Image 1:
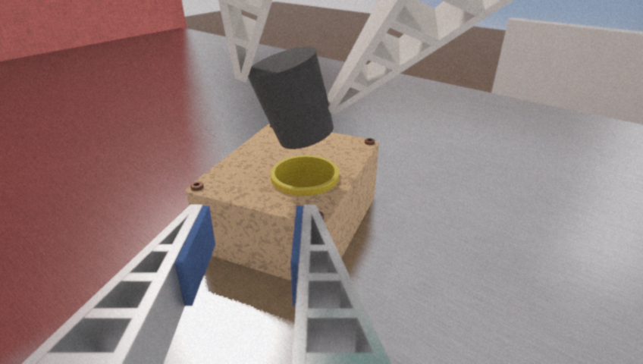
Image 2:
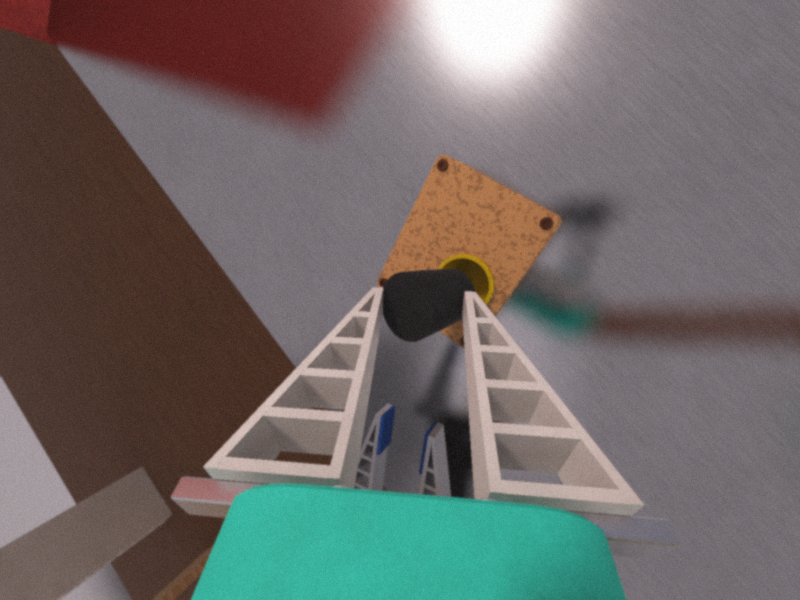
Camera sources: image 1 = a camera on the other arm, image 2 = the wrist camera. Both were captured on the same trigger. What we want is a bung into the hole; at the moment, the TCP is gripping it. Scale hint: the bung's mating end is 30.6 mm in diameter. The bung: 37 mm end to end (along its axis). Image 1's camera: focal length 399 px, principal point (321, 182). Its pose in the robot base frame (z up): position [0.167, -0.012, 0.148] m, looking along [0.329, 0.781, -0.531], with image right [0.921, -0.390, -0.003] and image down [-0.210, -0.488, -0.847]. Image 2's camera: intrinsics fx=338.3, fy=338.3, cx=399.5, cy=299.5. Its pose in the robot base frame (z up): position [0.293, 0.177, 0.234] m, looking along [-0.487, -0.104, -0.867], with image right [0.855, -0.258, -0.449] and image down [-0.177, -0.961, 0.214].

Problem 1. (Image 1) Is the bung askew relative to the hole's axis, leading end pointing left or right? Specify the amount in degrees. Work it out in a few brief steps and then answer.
Leading end at (306, 134)
30 mm back along its center line: (286, 76)
If it were straight, that would be at (305, 73)
The difference has a component of 19.0 px left
At about 2.23 px/mm, that's 19.0 / 2.23 = 8.5 mm
Its rear end leans asin(8.5 / 30) = 16° that way, so its leading end points right
Answer: 16° right

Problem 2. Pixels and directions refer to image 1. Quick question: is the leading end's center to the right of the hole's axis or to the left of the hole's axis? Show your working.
Leading end at (306, 134), hole at (304, 171)
Gap along the axis ≈ 21.7 mm
Pushed straight in, it lands at (307, 172)
Its miss has a component of 2.7 px right
Scale that way ≈ 1.93 px/mm
Offset = 2.7 / 1.93 = 1.4 mm
Answer: right

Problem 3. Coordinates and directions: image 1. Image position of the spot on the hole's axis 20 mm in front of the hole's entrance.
(303, 136)

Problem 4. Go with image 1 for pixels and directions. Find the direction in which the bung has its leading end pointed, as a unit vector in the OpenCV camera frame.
[0.29, 0.80, 0.53]

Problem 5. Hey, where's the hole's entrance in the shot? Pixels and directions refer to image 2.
(462, 284)

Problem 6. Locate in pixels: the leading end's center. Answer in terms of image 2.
(452, 294)

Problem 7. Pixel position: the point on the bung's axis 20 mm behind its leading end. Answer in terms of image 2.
(429, 301)

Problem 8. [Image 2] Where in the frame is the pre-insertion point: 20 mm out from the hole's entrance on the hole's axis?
(451, 291)

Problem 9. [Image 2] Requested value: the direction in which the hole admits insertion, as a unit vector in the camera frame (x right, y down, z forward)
[0.45, -0.21, 0.87]

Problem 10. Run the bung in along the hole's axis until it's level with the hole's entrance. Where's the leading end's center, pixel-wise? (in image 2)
(464, 287)

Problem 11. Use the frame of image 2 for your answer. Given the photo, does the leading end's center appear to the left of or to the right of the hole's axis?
right

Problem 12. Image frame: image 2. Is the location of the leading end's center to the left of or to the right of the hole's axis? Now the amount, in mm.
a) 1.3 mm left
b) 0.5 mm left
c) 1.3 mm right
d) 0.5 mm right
c
